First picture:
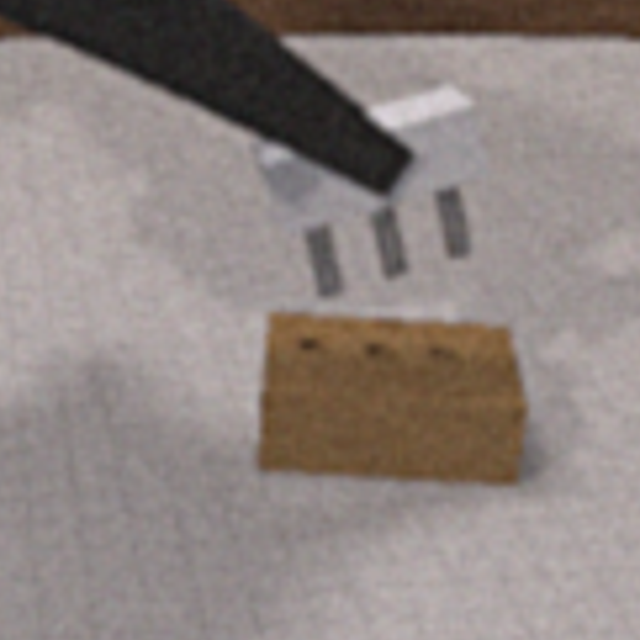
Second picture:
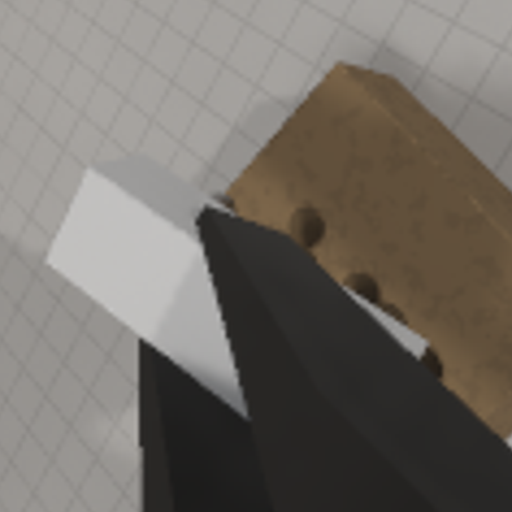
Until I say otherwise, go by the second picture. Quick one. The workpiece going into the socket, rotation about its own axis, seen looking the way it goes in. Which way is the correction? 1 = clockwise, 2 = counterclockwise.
1

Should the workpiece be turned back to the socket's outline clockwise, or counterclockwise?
clockwise

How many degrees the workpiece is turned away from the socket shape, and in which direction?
13° counterclockwise

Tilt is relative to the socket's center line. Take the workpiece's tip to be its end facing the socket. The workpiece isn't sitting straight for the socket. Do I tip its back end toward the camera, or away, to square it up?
Away

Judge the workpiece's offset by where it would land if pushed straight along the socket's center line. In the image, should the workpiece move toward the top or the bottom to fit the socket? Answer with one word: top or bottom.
bottom

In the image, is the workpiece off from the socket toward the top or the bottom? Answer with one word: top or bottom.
top

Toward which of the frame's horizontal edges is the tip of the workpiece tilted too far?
Toward the top edge

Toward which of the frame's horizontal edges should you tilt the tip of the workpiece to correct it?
Toward the bottom edge

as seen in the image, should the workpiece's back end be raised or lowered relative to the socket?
it should be raised.

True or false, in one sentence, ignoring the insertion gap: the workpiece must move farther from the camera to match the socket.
True, it must move farther from the camera.
